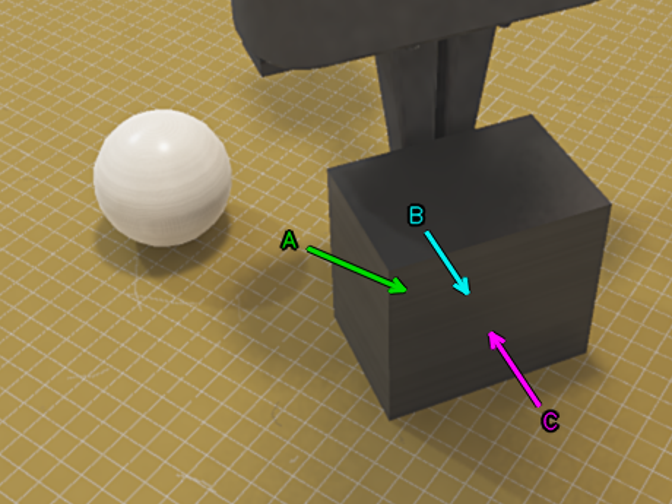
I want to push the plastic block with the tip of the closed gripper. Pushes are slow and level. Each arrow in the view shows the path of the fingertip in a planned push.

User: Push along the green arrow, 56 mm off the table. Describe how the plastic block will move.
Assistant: It slides, and turns counterclockwise by about 25° (seen from above).
